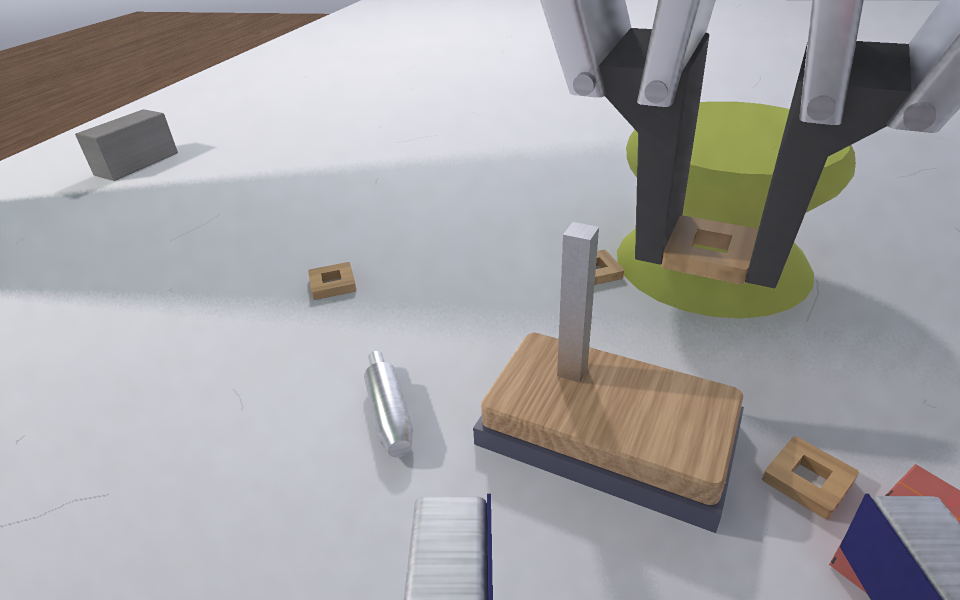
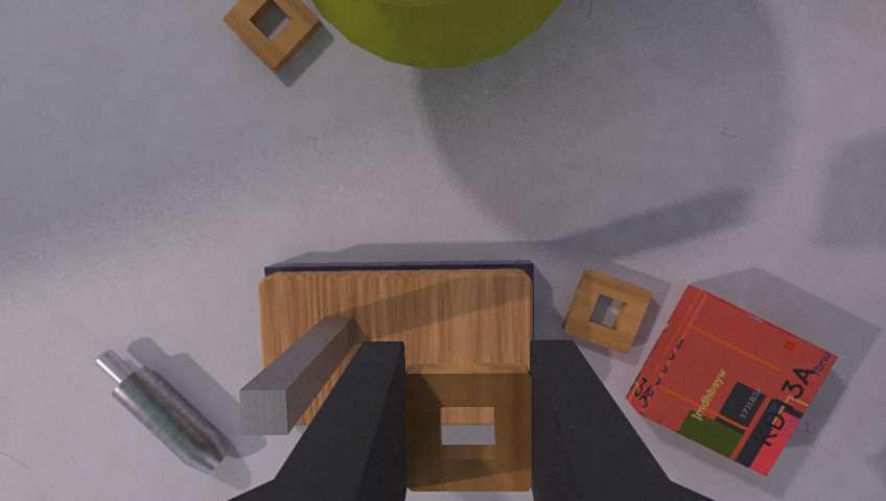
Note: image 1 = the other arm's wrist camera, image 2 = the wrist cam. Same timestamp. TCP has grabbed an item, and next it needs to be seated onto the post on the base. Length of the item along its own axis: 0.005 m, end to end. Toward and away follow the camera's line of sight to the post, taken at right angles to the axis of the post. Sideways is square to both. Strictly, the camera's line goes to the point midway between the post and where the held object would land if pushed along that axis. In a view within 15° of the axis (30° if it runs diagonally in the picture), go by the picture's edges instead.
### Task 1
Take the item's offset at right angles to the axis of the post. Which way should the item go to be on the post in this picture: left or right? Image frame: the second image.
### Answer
left

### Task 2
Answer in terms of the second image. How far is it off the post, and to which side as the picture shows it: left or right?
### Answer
31.1 mm to the right

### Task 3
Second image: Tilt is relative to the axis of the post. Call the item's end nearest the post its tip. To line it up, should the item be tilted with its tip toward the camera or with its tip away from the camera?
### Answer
Tilt it 2.0° with its tip away from the camera.

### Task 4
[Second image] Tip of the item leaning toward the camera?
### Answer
Yes

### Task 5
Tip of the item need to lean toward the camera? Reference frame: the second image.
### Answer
No
